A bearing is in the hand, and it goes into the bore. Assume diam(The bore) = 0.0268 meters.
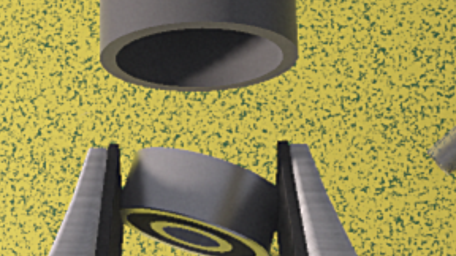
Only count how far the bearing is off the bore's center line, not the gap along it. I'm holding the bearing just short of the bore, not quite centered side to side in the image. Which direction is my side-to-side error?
Rightward.
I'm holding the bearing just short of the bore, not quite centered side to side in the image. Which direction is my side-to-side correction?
Leftward.
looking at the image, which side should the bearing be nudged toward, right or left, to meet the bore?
left
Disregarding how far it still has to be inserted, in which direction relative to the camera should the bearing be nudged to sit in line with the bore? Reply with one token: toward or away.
toward
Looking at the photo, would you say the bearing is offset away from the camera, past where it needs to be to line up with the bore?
Yes
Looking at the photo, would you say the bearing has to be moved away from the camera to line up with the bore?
No
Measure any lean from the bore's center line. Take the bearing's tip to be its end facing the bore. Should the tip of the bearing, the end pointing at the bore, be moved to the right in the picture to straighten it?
No
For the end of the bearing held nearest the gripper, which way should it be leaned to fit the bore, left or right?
right
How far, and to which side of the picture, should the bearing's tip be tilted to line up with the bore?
17° to the left
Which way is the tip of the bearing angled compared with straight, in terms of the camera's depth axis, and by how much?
Away from the camera, 3°
